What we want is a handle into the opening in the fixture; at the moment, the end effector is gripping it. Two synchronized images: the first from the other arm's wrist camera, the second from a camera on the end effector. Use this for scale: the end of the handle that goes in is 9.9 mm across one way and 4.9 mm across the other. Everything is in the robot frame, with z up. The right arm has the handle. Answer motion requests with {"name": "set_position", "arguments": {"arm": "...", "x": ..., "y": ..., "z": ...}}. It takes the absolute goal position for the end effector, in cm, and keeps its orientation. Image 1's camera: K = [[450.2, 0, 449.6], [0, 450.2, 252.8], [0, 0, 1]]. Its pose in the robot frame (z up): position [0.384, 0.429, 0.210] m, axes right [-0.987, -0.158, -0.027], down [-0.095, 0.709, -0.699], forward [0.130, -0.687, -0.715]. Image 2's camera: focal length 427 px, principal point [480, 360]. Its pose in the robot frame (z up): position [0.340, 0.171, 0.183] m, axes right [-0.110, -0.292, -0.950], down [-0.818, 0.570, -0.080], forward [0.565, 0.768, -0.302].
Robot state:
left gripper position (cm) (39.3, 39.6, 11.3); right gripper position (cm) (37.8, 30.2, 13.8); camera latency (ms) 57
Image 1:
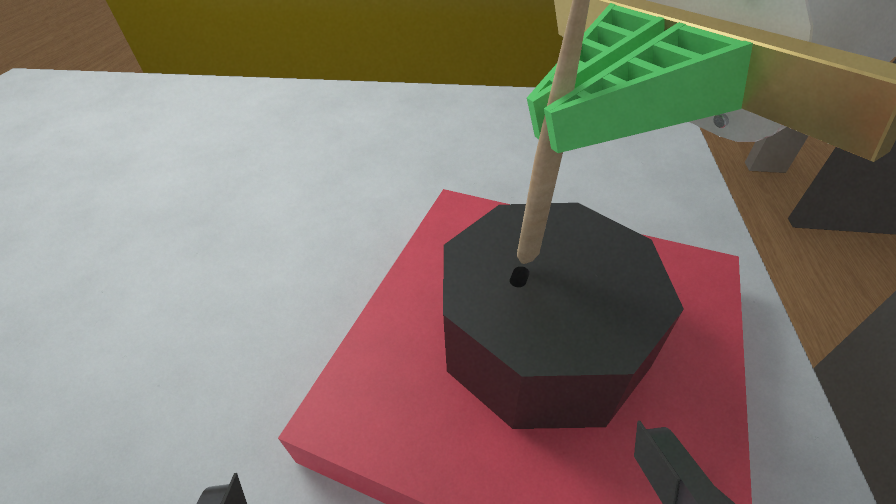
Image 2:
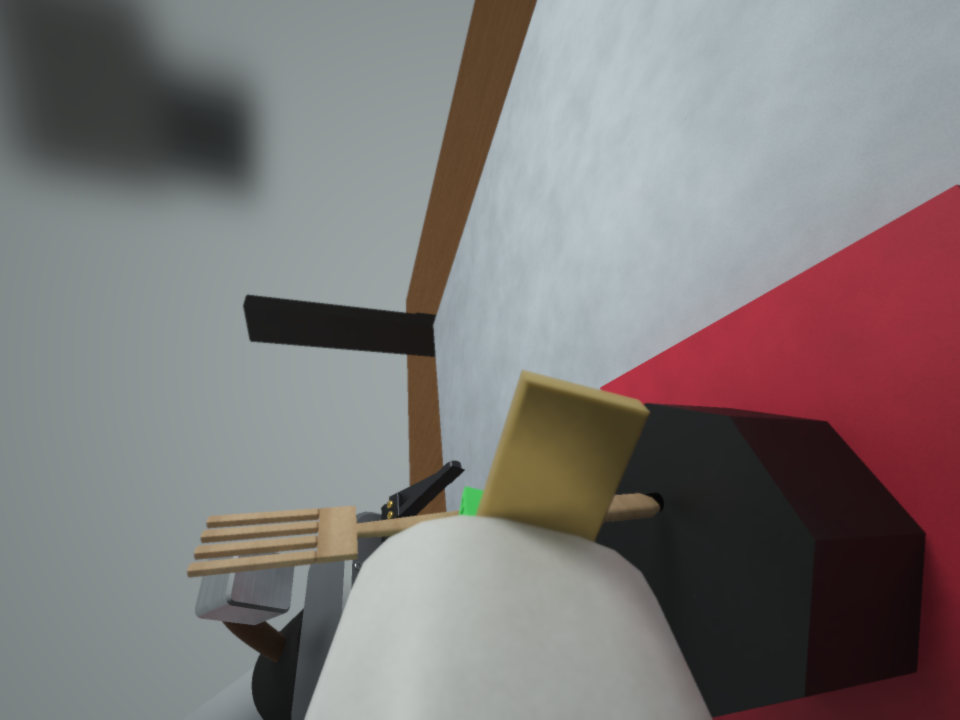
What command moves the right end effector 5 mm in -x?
{"name": "set_position", "arguments": {"arm": "right", "x": 37.3, "y": 30.2, "z": 13.8}}
